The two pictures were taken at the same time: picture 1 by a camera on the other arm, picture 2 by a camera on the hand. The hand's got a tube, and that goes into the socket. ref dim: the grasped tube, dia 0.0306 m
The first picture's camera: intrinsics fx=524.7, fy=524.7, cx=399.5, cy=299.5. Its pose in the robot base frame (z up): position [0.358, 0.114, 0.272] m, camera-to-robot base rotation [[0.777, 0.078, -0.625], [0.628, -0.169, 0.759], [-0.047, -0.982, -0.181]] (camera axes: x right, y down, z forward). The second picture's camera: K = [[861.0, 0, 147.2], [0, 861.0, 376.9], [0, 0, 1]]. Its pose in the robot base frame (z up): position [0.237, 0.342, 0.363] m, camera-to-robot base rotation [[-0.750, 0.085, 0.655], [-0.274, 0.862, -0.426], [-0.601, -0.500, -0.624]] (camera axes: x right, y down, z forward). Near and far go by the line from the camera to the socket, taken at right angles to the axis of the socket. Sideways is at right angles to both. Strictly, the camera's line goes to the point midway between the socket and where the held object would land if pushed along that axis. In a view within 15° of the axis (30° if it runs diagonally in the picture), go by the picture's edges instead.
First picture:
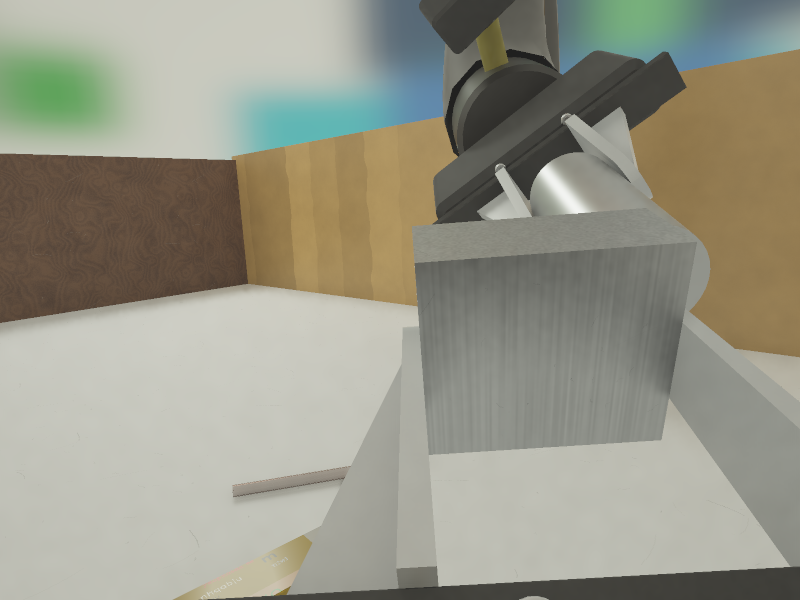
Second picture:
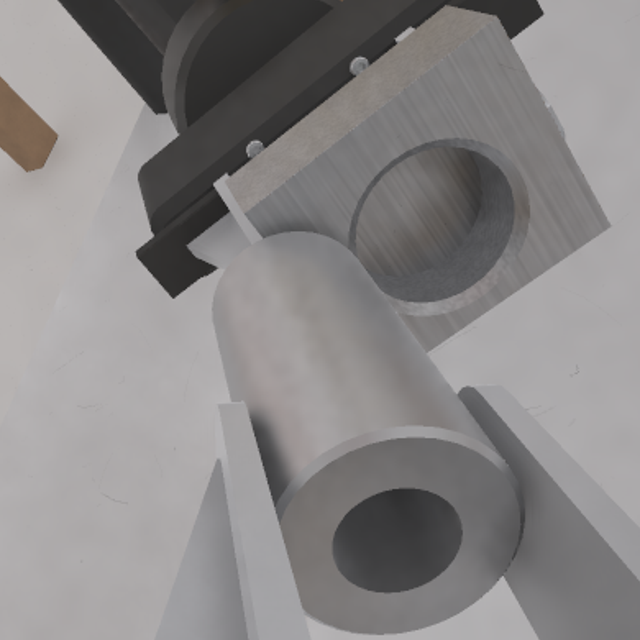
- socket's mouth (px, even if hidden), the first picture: (525, 320)
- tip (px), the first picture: (645, 281)
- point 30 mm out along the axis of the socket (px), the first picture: (503, 273)
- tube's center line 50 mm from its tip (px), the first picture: (588, 213)
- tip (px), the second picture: (291, 308)
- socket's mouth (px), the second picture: (439, 231)
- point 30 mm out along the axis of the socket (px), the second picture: (510, 290)
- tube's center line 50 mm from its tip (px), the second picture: (352, 444)
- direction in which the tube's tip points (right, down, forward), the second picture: [-0.02, -0.45, 0.89]
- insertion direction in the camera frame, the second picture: [-0.08, -0.46, 0.88]
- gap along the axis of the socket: 3 mm
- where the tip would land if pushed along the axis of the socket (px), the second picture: (288, 302)
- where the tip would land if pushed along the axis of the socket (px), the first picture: (650, 286)

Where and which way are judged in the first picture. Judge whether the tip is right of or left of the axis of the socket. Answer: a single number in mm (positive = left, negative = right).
-29

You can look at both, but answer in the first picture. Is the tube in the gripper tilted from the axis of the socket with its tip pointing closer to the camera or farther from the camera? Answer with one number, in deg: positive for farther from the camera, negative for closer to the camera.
1

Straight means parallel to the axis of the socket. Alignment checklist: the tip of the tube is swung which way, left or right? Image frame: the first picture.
left

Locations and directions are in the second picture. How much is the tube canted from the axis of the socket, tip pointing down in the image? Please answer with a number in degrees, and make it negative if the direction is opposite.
1

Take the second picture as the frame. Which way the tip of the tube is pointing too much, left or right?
It points too much to the right.

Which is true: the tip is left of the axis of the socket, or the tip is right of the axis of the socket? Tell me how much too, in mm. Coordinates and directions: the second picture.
left, 28 mm

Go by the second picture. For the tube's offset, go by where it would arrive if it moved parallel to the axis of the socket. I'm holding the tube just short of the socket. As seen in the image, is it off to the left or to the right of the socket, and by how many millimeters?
To the left, 28 mm
